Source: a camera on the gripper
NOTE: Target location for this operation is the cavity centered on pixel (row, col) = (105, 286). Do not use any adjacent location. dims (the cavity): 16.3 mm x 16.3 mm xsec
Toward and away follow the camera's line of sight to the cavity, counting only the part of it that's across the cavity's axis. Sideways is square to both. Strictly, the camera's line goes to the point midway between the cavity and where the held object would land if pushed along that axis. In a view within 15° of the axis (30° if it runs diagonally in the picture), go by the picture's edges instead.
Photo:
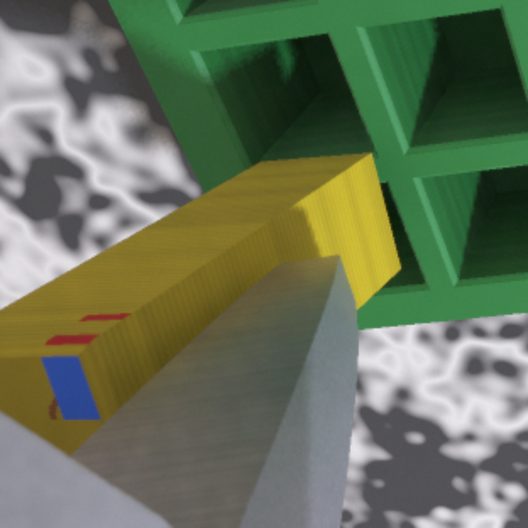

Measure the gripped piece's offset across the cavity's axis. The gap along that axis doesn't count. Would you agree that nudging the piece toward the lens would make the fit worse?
No
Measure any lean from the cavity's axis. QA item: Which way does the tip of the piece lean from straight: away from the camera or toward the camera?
The tip leans 2° away from the camera.
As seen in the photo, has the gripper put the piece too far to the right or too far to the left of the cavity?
It has put it too far to the right.
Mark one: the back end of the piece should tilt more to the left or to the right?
right
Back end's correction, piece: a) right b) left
a
